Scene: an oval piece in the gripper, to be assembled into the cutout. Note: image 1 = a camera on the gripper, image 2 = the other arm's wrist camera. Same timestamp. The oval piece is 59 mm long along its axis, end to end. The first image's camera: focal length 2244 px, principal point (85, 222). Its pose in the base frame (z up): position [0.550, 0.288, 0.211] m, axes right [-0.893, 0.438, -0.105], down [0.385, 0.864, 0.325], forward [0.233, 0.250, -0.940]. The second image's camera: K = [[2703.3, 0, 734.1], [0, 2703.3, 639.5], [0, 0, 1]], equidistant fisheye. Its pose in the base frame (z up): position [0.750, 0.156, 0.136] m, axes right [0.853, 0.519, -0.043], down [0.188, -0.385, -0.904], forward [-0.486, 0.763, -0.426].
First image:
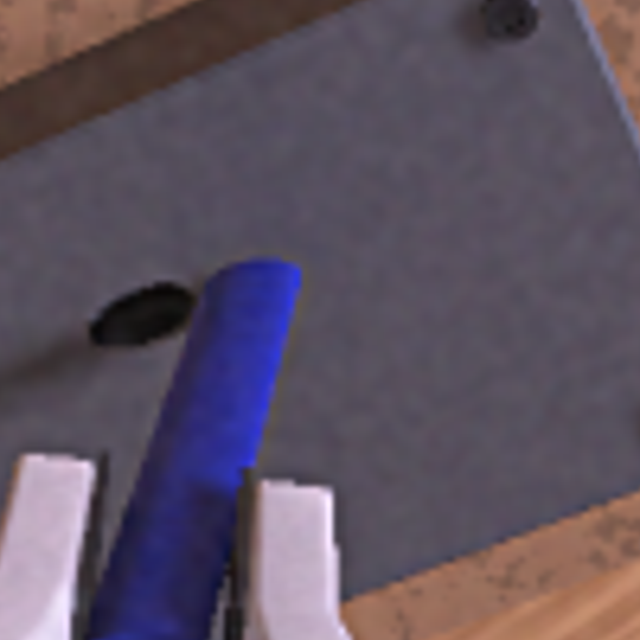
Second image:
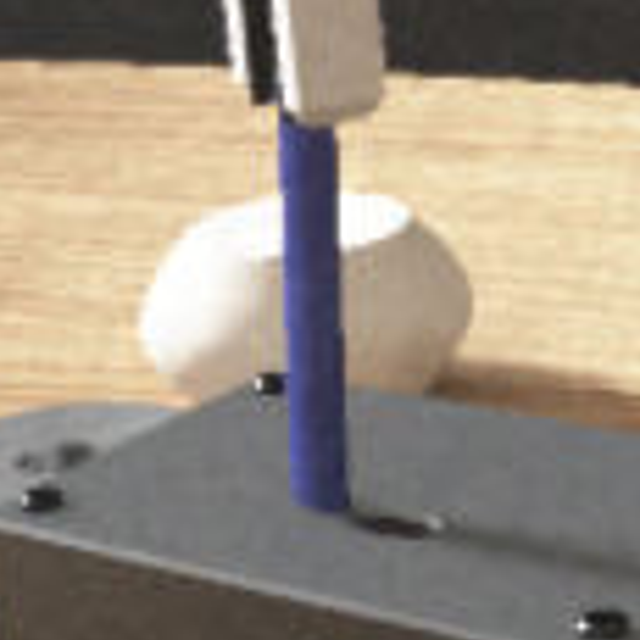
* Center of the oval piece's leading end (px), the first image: (253, 280)
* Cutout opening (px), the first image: (141, 319)
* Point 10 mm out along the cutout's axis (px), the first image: (131, 365)
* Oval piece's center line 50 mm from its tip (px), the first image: (161, 582)
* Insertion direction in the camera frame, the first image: [0.10, -0.33, 0.94]
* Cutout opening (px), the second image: (398, 525)
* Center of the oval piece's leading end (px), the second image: (320, 502)
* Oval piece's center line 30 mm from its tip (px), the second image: (310, 218)
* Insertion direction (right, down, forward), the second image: [0.04, 0.90, 0.43]
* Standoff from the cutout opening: 0.5 mm
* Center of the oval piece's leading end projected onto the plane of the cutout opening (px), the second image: (321, 506)
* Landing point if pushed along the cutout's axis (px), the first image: (253, 278)

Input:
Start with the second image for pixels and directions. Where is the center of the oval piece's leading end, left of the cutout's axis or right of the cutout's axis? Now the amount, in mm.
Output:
Left, 7.4 mm

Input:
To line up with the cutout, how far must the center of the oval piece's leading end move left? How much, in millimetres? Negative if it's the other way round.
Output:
-7.4

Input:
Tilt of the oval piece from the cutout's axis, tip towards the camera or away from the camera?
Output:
Away

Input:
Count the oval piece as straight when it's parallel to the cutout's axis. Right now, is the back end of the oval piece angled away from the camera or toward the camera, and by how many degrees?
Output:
Toward the camera, 3.5 degrees

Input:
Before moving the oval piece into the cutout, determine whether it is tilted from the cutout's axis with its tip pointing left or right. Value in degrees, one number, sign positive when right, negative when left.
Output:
-3.6

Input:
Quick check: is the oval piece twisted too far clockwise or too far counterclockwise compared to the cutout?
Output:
clockwise

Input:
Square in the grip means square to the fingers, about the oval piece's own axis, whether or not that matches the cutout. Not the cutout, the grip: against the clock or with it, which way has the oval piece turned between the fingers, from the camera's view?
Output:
against

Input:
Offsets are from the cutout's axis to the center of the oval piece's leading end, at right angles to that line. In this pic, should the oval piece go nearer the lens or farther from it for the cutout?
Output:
Nearer

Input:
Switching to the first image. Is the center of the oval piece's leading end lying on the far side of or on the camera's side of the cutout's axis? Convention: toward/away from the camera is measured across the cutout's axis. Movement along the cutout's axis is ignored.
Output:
Camera's side

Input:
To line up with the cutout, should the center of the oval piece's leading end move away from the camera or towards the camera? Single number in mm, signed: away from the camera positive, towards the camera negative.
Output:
5.3
